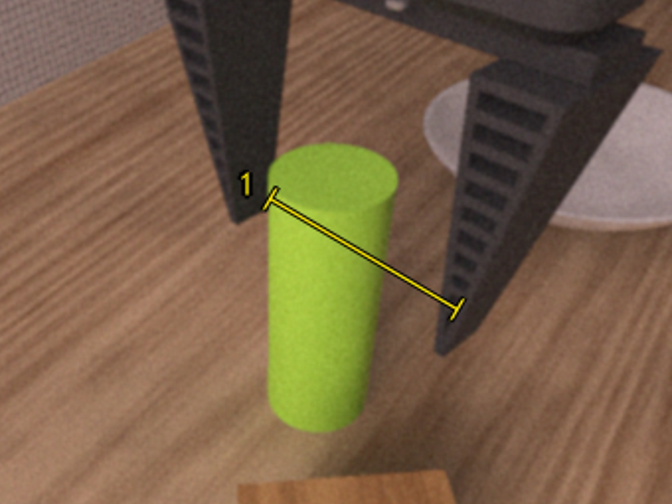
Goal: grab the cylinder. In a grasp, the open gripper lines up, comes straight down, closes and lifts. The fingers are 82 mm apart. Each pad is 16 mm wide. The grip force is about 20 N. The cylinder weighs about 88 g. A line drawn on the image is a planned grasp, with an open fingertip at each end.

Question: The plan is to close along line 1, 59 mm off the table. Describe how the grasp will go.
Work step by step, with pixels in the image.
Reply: Open fingertips: [270, 198] and [457, 309]
Way in: clear.
The fingers overlap it by 34 mm from their tips.
Width at the pads: 35 mm
Once gripped, the pads press on it about 10° from head-on.
Weight: about 88 g
Center of mass: [323, 300], 14 mm horizontally from the middle of where it's gripped
The pads can hold that.
Answer: It's held firmly, and lifts cleanly.
